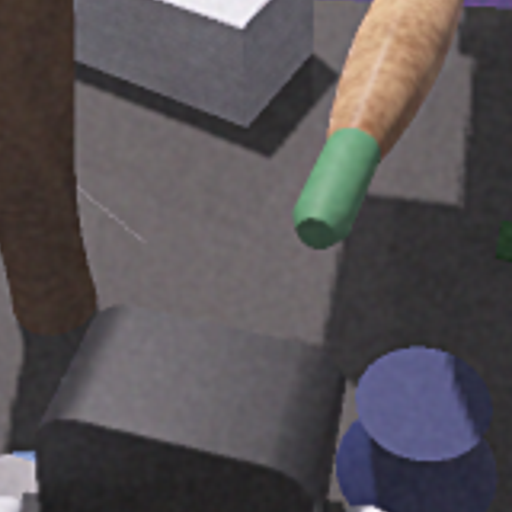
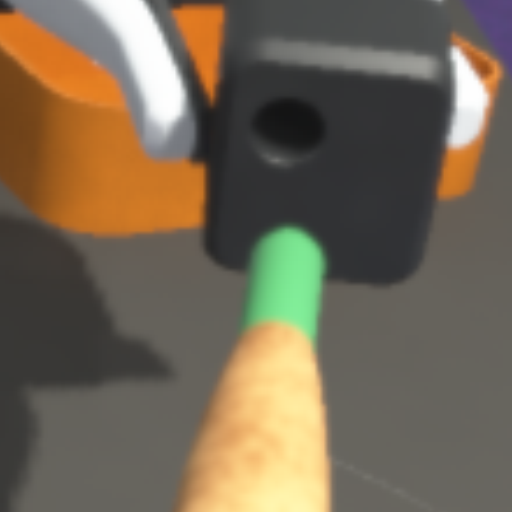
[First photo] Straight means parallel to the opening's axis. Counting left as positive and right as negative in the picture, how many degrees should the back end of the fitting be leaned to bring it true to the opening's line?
4°
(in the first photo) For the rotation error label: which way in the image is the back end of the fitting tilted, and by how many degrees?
Right, 4°
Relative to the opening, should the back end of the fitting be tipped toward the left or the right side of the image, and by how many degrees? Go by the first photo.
Toward the left side, 4 degrees
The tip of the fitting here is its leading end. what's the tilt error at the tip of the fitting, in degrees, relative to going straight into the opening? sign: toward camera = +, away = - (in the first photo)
-2°
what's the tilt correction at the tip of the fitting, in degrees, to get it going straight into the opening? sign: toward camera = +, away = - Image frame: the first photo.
+2°
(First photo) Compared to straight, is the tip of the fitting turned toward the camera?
No
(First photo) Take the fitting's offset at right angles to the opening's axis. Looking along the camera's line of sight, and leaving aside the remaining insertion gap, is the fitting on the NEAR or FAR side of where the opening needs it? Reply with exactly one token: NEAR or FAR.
NEAR
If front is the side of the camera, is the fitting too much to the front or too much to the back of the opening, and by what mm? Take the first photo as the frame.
Too much to the front, 2.1 mm.
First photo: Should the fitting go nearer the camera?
No
